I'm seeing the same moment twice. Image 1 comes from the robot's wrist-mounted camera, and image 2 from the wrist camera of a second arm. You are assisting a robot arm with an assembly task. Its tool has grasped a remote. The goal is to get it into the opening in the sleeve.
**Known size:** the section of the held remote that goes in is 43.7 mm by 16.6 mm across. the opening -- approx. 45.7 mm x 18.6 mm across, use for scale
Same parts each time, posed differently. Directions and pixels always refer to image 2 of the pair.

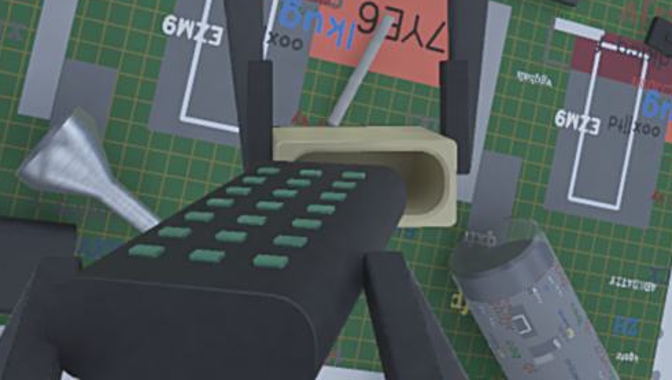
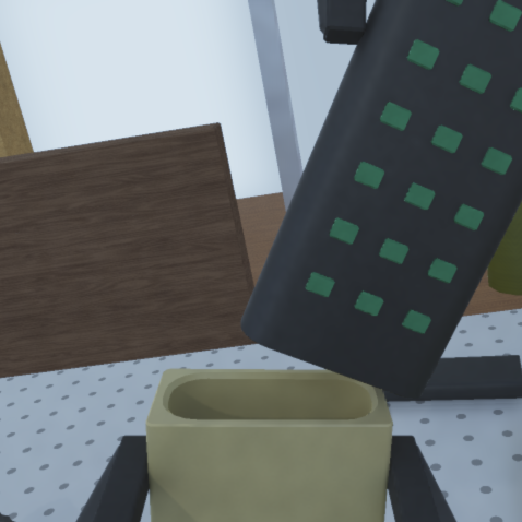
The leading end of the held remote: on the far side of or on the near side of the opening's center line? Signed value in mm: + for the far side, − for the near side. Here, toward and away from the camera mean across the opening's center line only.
1
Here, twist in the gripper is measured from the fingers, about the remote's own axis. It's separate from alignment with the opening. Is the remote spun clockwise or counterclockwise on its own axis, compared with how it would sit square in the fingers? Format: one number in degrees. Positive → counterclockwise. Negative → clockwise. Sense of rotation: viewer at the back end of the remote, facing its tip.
0
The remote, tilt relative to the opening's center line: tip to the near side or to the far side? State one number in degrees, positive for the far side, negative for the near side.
-3
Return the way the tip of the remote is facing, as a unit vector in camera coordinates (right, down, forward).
[-0.39, 0.89, 0.24]
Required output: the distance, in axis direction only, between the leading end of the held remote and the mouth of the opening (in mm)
10 mm

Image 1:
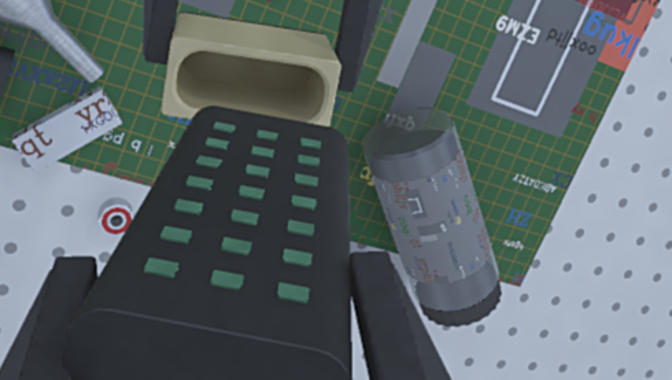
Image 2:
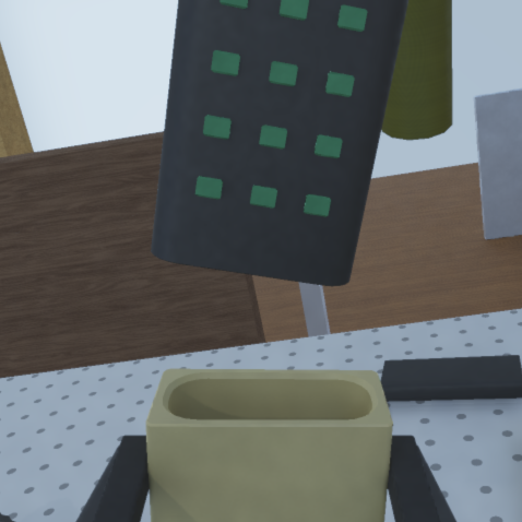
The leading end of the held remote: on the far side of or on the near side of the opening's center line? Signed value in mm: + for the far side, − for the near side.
6
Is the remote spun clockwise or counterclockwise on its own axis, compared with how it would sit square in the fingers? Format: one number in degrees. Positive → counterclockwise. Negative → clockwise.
-9
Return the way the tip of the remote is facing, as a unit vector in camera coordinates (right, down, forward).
[-0.18, 0.94, 0.30]
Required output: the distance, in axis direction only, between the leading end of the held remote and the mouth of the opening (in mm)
29 mm

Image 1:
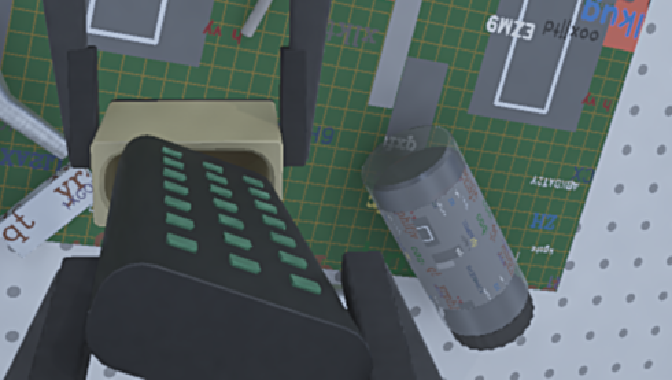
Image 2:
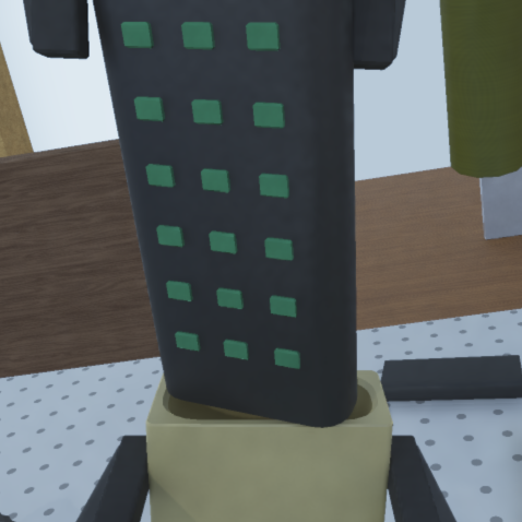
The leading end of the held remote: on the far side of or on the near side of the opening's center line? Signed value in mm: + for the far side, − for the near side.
-1
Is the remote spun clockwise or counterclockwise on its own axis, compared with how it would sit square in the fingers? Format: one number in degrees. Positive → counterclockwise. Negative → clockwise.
-21
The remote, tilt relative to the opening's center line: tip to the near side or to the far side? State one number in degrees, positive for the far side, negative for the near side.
10
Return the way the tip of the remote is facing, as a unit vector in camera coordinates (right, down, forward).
[0.04, 0.88, 0.48]
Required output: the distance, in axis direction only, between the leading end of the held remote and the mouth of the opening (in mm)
2 mm
